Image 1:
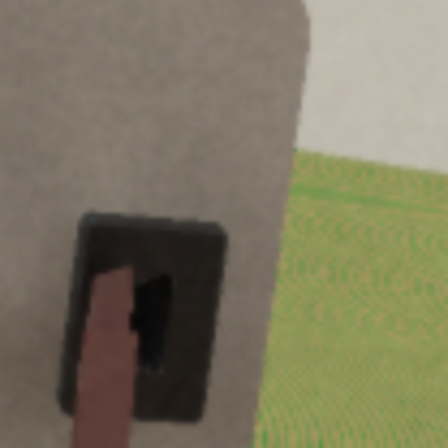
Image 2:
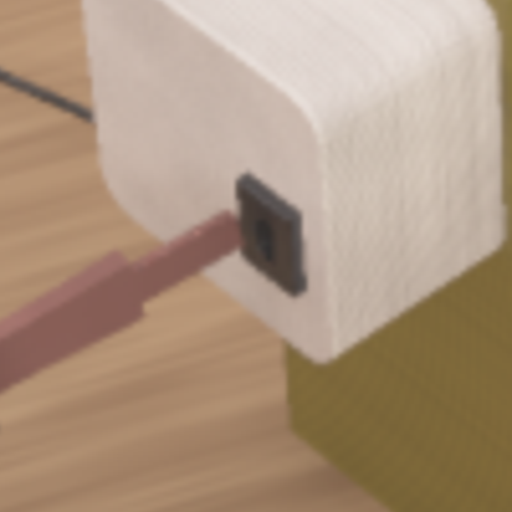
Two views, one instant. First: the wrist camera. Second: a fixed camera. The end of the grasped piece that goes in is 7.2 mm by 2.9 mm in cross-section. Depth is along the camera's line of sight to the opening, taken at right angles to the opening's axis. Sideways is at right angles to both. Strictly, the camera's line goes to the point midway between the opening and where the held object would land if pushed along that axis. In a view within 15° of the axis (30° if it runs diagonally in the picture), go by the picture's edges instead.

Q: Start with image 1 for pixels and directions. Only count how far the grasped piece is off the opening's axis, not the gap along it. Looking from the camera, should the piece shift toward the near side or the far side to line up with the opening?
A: Far side

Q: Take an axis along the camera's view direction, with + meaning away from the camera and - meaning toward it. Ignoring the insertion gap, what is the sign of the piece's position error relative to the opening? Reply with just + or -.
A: -

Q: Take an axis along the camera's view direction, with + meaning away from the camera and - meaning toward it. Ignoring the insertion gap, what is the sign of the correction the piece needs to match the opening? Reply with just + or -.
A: +

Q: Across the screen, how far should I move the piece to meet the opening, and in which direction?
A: 1.8 mm to the right

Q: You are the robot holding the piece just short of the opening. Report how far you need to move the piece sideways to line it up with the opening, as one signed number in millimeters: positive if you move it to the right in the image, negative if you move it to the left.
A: +1.8 mm

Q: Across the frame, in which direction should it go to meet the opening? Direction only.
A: right

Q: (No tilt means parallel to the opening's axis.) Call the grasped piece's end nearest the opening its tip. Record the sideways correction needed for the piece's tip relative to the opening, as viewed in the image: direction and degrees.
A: Left, 13.1°
